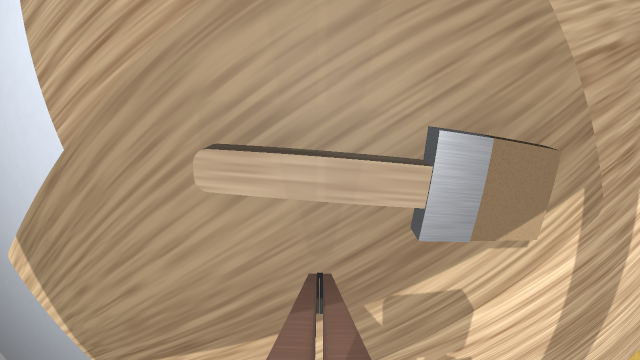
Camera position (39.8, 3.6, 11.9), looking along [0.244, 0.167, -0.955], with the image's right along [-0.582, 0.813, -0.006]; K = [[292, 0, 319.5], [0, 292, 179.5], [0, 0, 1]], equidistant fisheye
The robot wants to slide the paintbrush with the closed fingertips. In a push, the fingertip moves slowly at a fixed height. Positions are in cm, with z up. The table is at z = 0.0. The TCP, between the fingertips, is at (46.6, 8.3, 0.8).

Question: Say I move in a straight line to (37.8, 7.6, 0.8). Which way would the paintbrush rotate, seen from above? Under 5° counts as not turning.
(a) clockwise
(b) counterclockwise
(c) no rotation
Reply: a

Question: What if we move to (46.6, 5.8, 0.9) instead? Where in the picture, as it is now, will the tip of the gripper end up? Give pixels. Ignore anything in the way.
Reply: (272, 253)
